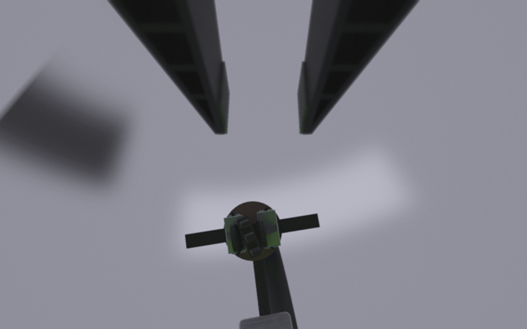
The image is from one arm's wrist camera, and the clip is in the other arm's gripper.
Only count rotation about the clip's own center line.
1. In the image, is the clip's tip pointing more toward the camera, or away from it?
toward
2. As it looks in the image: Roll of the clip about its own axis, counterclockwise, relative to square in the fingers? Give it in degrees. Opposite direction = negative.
13
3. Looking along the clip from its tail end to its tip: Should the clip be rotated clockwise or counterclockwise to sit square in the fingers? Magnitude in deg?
13° counterclockwise
